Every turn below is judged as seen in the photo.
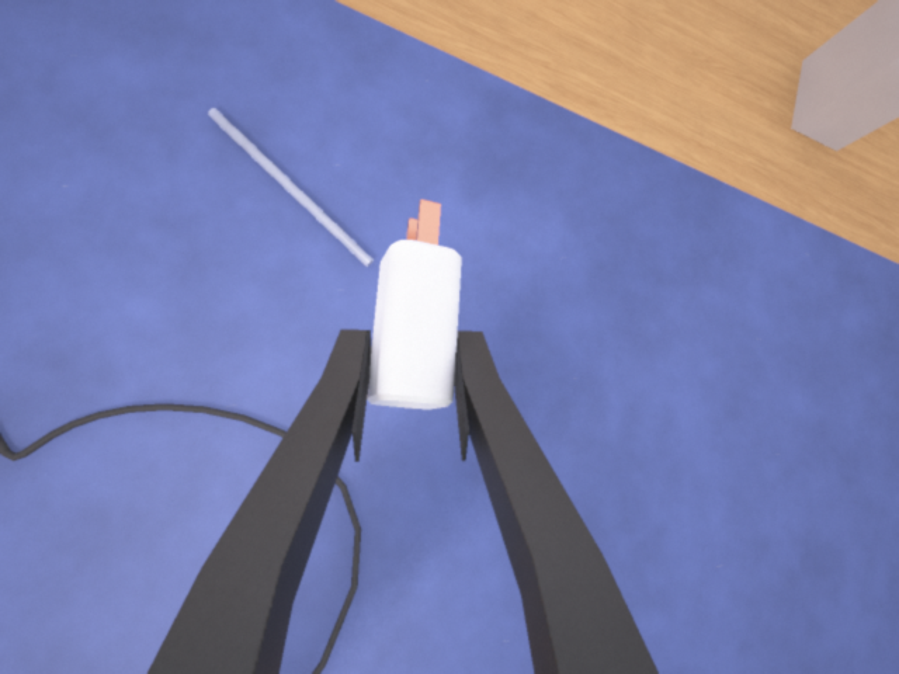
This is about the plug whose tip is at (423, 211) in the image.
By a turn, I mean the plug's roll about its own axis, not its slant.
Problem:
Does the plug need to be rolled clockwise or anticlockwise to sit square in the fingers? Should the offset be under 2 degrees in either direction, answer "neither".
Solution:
Anticlockwise

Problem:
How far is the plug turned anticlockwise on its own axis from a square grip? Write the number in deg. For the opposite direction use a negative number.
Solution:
-16
